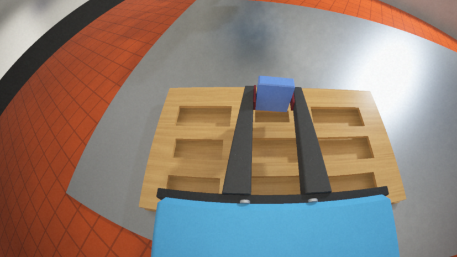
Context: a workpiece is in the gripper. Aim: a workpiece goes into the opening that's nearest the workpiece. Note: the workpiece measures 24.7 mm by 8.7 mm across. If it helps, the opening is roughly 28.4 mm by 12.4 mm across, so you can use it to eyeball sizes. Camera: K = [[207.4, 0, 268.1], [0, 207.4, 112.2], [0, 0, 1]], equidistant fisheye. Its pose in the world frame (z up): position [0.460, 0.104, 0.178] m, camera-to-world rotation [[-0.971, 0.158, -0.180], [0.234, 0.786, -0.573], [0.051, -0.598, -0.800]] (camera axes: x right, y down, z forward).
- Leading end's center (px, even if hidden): [270, 107]
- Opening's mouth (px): [272, 116]
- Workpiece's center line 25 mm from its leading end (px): [275, 85]
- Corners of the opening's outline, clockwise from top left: [255, 110], [288, 110], [289, 122], [255, 122]
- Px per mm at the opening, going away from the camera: 1.0
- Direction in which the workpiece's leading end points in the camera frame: [-0.13, 0.59, 0.79]
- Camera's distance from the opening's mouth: 17.2 cm
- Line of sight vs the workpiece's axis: 39.1°
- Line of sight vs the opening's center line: 36.1°
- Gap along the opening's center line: 12 mm
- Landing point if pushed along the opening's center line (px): [269, 116]
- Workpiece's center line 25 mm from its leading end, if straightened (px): [272, 84]
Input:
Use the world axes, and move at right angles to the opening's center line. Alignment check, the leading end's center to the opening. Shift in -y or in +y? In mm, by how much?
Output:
0 mm
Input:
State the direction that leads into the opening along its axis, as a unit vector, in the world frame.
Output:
[0.00, 0.00, -1.00]
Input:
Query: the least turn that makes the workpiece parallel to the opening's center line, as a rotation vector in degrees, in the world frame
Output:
[1, 5, 0]
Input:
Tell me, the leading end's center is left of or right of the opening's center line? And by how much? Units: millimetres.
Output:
Left, 2 mm
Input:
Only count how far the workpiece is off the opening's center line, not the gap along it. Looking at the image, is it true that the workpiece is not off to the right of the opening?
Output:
Yes
